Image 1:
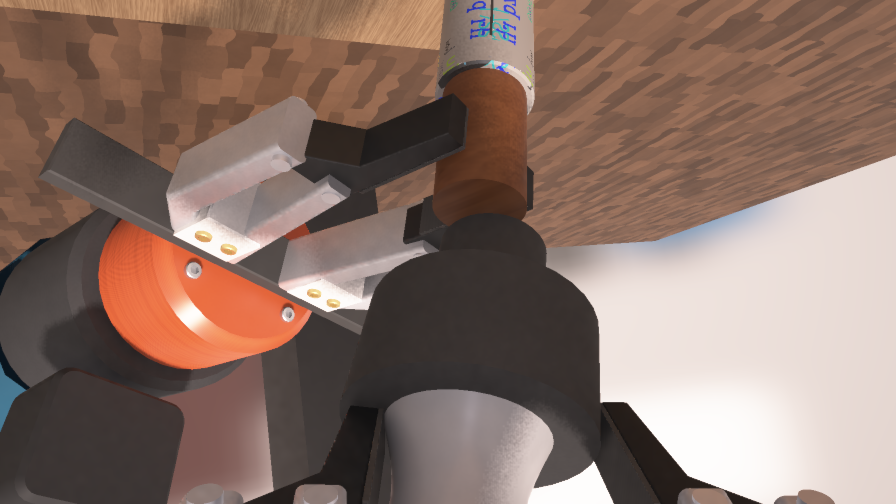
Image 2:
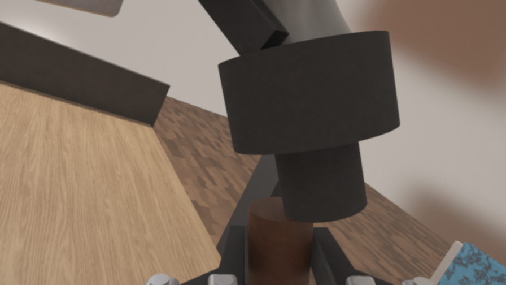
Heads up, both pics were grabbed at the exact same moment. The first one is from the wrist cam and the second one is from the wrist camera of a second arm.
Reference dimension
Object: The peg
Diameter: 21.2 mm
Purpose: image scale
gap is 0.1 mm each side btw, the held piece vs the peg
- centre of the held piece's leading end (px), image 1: (493, 251)
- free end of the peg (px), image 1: (479, 208)
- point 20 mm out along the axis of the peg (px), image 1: (476, 287)
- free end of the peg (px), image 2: (281, 208)
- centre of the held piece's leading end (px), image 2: (325, 206)
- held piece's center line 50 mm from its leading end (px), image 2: (299, 43)
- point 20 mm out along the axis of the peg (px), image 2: (284, 147)
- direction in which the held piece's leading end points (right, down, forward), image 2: [0.18, 0.98, 0.13]
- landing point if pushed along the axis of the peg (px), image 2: (324, 215)
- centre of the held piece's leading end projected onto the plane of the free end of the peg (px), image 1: (493, 240)
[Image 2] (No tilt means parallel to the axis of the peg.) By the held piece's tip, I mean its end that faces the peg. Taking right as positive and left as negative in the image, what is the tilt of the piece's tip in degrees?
13°
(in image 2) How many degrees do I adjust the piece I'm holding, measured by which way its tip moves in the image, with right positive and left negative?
-13°
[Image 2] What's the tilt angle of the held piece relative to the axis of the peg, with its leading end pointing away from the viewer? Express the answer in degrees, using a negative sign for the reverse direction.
-1
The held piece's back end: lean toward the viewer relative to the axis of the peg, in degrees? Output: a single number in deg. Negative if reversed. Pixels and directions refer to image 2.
-1
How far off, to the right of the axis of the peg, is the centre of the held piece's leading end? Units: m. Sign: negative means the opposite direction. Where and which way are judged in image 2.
0.0137
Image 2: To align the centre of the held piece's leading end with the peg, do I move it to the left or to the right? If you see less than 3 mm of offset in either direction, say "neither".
left
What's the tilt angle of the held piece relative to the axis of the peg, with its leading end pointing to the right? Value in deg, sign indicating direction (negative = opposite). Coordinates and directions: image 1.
5
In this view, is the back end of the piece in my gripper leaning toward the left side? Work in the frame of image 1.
Yes
